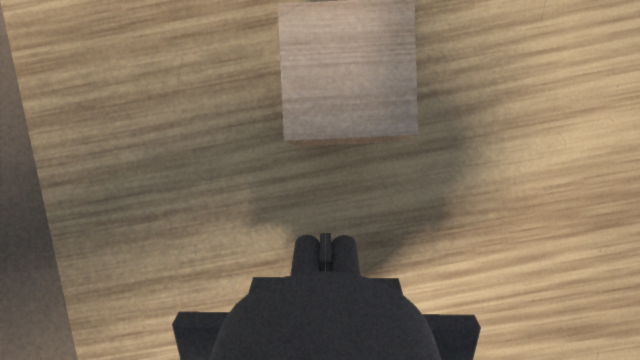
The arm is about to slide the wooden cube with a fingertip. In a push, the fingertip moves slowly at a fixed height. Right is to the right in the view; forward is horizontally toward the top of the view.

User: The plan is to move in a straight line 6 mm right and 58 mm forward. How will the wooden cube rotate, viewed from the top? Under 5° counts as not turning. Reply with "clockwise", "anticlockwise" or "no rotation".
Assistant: no rotation
